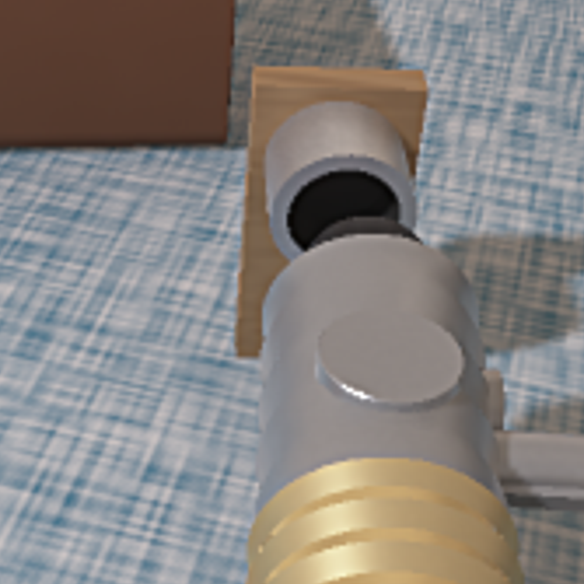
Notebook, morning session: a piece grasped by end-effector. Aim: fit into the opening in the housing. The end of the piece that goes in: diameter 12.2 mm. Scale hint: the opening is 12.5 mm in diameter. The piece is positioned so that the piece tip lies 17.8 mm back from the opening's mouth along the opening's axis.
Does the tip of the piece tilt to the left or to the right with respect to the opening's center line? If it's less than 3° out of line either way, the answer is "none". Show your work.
Tip at (366, 265)
30 mm back along its center line: (378, 487)
If it were straight, that would be at (409, 490)
The difference has a component of 30.1 px to the left
At about 12.53 px/mm, that's 30.1 / 12.53 = 2.4 mm
Its back end leans asin(2.4 / 30) = 5° that way, so its tip points to the right
=> Right
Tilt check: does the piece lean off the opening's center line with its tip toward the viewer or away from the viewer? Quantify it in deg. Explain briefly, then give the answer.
Tip at (366, 265)
30 mm back along its center line: (378, 487)
If it were straight, that would be at (409, 490)
The difference has a component of 6.6 px toward the viewer
At about 8.68 px/mm, that's 6.6 / 8.68 = 0.8 mm
Its back end leans asin(0.8 / 30) = 2° that way, so its tip points away from the viewer
=> 2° away
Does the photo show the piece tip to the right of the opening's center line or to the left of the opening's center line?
Right
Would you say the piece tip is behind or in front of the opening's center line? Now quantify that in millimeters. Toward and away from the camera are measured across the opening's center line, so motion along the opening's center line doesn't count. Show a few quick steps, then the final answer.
Tip at (366, 265), opening at (343, 217)
Gap along the axis ≈ 17.8 mm
Pushed straight in, it lands at (347, 165)
Its miss has a component of 51.0 px toward the viewer
Scale that way ≈ 7.67 px/mm
Offset = 51.0 / 7.67 = 6.6 mm
=> 6.6 mm in front
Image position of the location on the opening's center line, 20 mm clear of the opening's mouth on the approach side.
(364, 334)
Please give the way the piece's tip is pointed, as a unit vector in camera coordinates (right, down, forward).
[0.04, -0.62, 0.79]
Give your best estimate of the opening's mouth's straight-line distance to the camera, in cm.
15.7 cm
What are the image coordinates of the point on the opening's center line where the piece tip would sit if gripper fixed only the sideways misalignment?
(362, 320)
